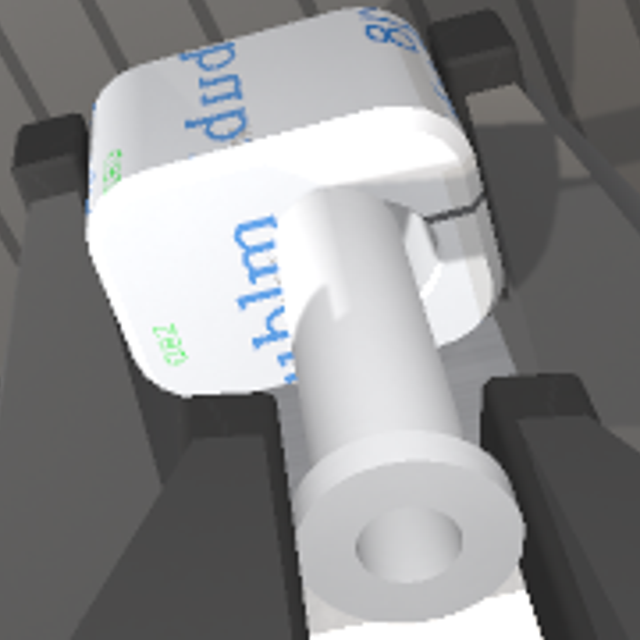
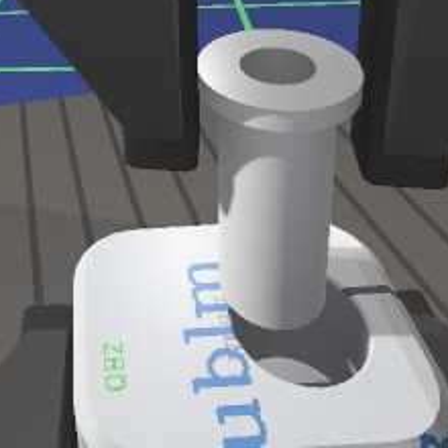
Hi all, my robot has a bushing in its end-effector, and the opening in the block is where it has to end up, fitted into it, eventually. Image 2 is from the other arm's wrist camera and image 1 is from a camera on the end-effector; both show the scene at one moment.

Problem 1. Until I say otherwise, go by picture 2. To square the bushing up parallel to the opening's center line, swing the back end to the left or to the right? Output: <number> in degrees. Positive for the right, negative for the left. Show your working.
Tip at (271, 284)
20 mm back along its center line: (275, 119)
If it were straight, that would be at (279, 121)
The difference has a component of 4.3 px to the left
At about 11.6 px/mm, that's 4.3 / 11.6 = 0.4 mm
Its back end leans asin(0.4 / 20) = 1° that way, so its tip points to the right
Answer: 1

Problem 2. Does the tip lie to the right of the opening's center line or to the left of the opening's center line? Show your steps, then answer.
Tip at (271, 284), opening at (298, 319)
Gap along the axis ≈ 0.5 mm
Pushed straight in, it lands at (271, 288)
Its miss has a component of 30.0 px to the left
Scale that way ≈ 10.8 px/mm
Offset = 30.0 / 10.8 = 2.8 mm
Answer: Left

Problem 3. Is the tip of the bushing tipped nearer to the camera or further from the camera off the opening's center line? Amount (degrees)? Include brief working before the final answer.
Tip at (271, 284)
20 mm back along its center line: (275, 119)
If it were straight, that would be at (279, 121)
The difference has a component of 1.8 px further from the camera
At about 6.51 px/mm, that's 1.8 / 6.51 = 0.3 mm
Its back end leans asin(0.3 / 20) = 1° that way, so its tip points nearer to the camera
Answer: Nearer, 1 degree

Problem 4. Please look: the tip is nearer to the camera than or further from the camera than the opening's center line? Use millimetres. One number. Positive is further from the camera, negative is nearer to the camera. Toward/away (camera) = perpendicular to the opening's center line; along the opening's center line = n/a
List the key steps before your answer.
Picture 2: tip at (271, 284), opening at (298, 319)
Picture 1: tip at (337, 239), opening at (364, 263)
Let g be the gap along the axis, d the offset away from picture 2's camera, and s the offset to the right in picture 2
s ≈ -2.8 mm
In picture 2 it looks 2.5 mm out along the axis: 0.64 g + 0.77 d + 0.02 s = 2.5
In picture 1 it looks -2.3 mm out along the axis: 0.71 g - 0.66 d + 0.23 s = -2.3
Solving: g = 0.4 mm, d = 3.0 mm
Answer: 3.0
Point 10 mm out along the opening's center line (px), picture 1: (392, 363)
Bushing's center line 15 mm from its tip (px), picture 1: (373, 394)
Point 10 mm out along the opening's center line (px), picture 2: (304, 241)
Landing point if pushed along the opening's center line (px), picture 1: (335, 234)

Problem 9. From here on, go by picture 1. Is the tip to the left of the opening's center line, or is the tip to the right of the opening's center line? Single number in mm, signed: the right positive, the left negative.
-1.7

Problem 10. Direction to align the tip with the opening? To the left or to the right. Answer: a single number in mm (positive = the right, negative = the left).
1.7

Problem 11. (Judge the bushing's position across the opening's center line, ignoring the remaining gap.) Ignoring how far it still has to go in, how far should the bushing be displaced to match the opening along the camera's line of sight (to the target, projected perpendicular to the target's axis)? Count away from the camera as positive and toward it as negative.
+3.7 mm
